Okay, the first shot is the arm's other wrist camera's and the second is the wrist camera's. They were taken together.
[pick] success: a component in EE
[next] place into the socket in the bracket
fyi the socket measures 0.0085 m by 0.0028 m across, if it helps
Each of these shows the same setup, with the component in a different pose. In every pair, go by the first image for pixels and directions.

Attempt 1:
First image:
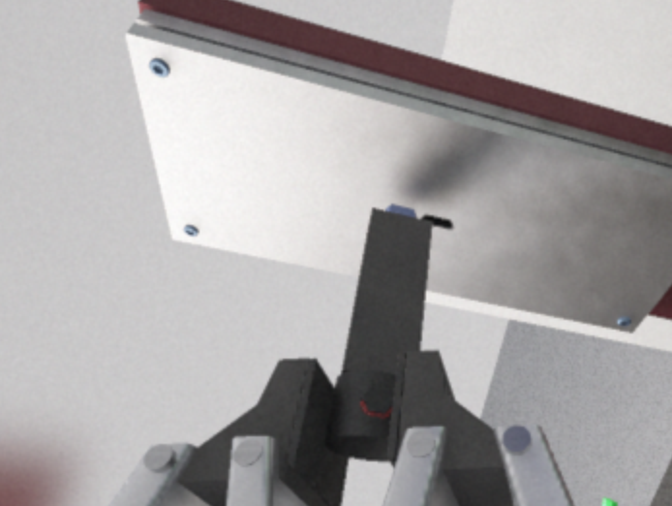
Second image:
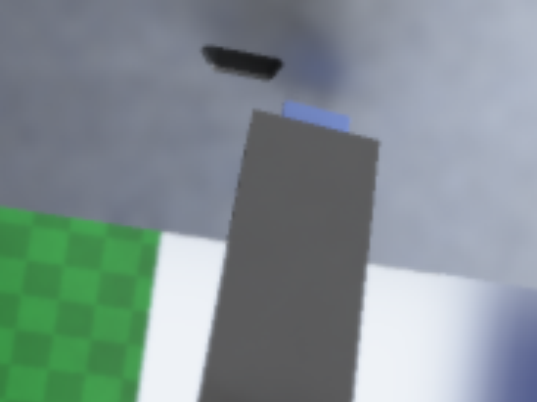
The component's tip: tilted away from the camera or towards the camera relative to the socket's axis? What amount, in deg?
Away, 1°

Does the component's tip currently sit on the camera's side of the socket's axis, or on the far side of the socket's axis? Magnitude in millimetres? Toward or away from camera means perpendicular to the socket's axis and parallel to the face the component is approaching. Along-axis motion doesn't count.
Camera's side, 4.0 mm

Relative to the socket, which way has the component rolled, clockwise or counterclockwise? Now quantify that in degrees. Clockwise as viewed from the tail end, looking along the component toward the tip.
Clockwise, 3°
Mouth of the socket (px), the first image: (437, 221)
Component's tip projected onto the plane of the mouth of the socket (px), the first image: (403, 203)

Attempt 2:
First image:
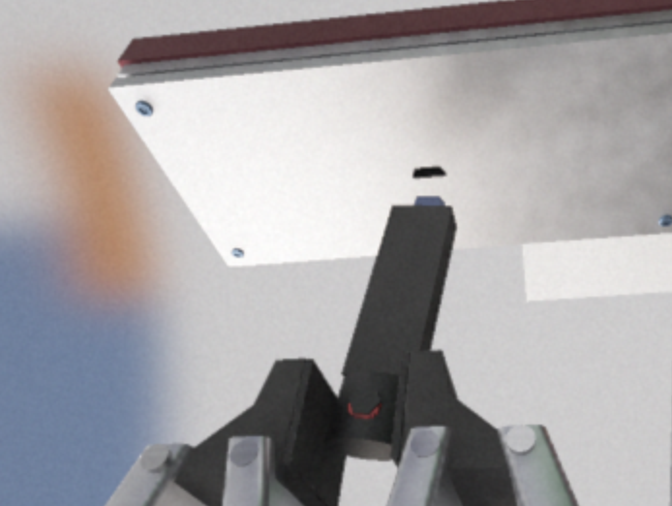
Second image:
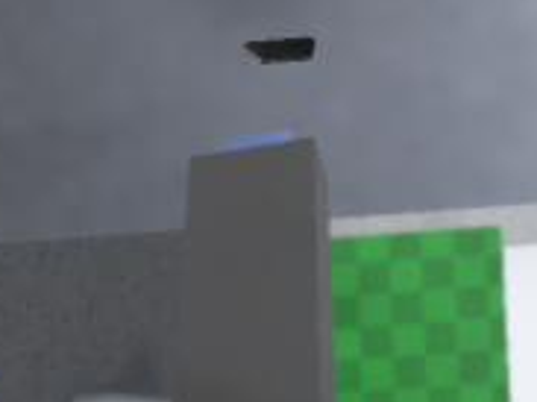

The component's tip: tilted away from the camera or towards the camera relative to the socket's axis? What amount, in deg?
Towards, 6°

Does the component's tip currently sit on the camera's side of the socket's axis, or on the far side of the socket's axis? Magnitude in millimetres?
Camera's side, 2.9 mm

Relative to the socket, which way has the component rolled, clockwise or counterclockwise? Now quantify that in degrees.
0°
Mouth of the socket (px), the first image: (428, 172)
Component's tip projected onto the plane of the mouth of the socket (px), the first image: (433, 163)

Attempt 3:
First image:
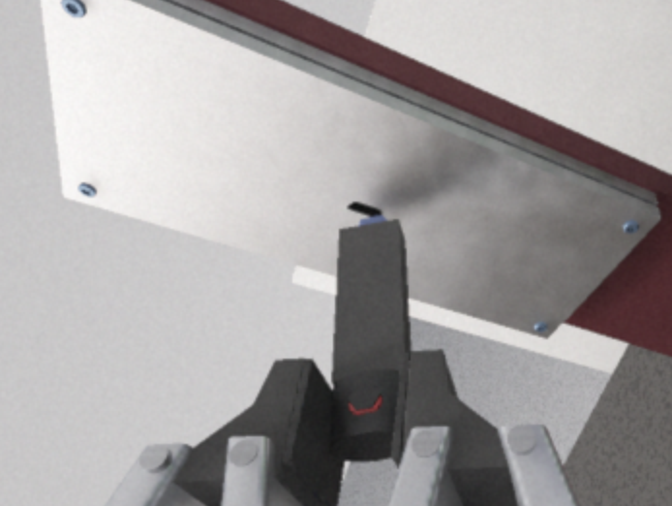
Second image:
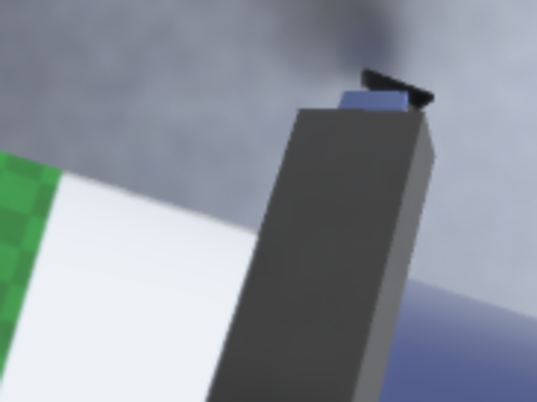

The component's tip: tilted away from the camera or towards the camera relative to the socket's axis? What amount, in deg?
Away, 6°

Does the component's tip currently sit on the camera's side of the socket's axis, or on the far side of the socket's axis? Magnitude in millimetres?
Far side, 0.6 mm

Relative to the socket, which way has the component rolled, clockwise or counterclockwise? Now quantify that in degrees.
Counterclockwise, 32°
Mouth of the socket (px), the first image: (366, 210)
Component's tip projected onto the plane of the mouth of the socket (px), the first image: (374, 213)
